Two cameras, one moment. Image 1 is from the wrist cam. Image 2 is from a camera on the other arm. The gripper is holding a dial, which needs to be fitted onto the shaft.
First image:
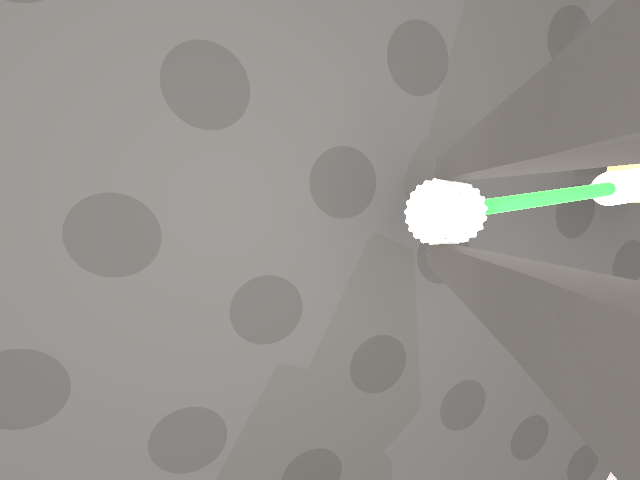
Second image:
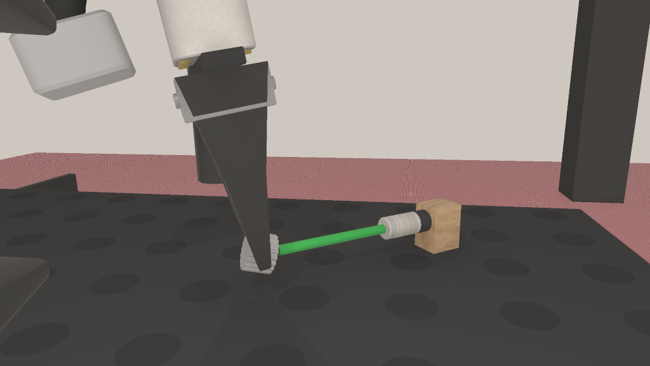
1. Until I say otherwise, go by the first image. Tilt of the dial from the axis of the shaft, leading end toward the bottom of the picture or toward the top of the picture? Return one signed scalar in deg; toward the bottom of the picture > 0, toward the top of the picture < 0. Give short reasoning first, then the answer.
Leading end at (457, 213)
10 mm back along its center line: (438, 212)
If it were straight, that would be at (430, 217)
The difference has a component of 3.7 px toward the top of the picture
At about 3.26 px/mm, that's 3.7 / 3.26 = 1.1 mm
Its back end leans asin(1.1 / 10) = 6° that way, so its leading end points toward the bottom of the picture
Answer: 6

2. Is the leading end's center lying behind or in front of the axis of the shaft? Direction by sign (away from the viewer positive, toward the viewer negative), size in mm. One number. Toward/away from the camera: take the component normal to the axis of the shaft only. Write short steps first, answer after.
The first image: leading end at (457, 213), shaft at (468, 209)
The second image: leading end at (272, 254), shaft at (278, 250)
Let g be the gap along the axis, d the offset away from the first image's camera, and s the offset downward in the first image
s ≈ 0.7 mm
In the first image it looks 3.3 mm out along the axis: 0.74 g + 0.67 d = 3.3
In the second image it looks 1.3 mm across the axis (down is positive): 0.97 d + 0.24 s = 1.3
Solving: g = 3.4 mm, d = 1.2 mm
Answer: 1.2

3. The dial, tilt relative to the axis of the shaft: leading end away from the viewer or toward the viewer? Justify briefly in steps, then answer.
Leading end at (457, 213)
10 mm back along its center line: (438, 212)
If it were straight, that would be at (430, 217)
The difference has a component of 6.7 px toward the viewer
At about 2.08 px/mm, that's 6.7 / 2.08 = 3.2 mm
Its back end leans asin(3.2 / 10) = 19° that way, so its leading end points away from the viewer
Answer: Away
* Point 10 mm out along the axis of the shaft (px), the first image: (441, 213)
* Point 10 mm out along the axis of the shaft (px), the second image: (259, 254)
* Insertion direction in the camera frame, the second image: [0.88, -0.12, 0.45]
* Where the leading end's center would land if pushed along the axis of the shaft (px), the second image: (278, 252)
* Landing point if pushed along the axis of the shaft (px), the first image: (466, 211)

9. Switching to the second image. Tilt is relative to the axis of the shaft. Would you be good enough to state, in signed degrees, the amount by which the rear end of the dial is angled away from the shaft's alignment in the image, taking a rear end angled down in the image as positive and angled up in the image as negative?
-20°

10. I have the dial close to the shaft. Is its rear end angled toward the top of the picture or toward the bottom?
Top
